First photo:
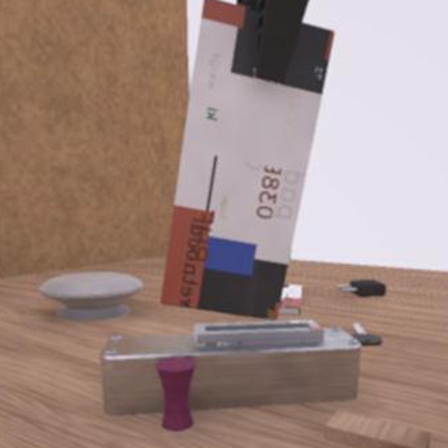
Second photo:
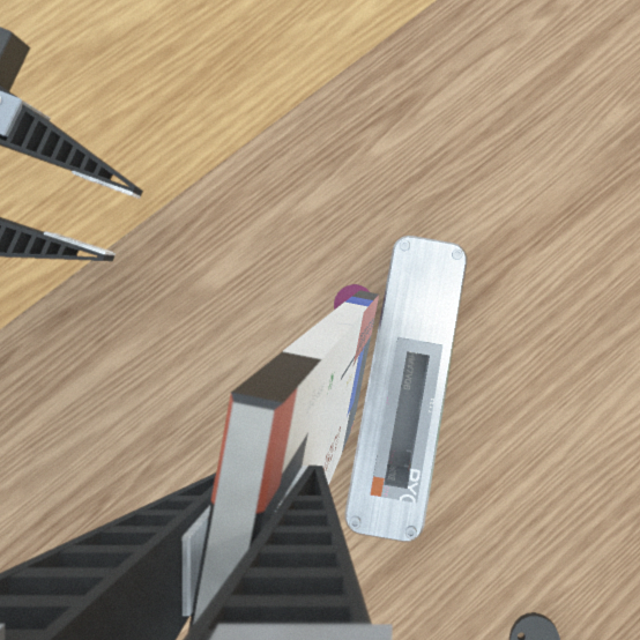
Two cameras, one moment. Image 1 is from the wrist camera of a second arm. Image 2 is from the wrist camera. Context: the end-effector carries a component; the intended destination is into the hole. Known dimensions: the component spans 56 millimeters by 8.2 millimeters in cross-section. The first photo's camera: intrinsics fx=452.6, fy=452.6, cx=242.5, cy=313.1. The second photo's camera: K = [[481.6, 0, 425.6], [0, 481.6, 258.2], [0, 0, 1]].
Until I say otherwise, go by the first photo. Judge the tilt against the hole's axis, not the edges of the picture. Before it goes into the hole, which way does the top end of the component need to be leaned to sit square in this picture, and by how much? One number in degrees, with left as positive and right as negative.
10°
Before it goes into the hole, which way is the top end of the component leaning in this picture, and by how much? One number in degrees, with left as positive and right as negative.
-10°
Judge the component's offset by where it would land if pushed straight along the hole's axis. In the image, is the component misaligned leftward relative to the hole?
Yes
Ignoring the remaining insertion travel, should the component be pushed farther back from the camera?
Yes.
